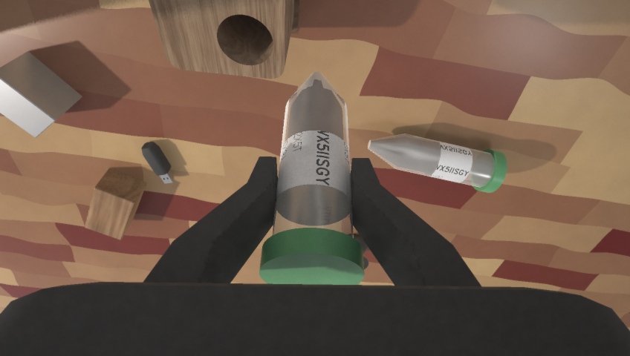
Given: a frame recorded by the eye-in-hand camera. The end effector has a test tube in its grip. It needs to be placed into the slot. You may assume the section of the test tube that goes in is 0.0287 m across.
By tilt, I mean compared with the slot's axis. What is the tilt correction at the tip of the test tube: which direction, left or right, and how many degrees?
Right, 2°

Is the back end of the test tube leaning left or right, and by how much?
Right, 2°

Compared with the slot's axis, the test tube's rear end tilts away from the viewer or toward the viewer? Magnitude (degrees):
toward, 1°

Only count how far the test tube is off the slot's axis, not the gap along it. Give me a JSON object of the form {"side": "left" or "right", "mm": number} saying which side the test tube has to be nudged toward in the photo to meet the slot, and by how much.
{"side": "left", "mm": 39.6}

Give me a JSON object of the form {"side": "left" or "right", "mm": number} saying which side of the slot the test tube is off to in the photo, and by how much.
{"side": "right", "mm": 39.6}
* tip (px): (317, 77)
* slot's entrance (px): (245, 41)
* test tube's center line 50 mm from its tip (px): (315, 151)
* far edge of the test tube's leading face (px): (315, 83)
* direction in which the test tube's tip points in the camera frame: [0.02, -0.79, 0.61]
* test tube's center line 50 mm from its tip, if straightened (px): (310, 151)
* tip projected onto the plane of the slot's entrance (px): (319, 56)
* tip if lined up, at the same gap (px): (238, 62)
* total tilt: 2°
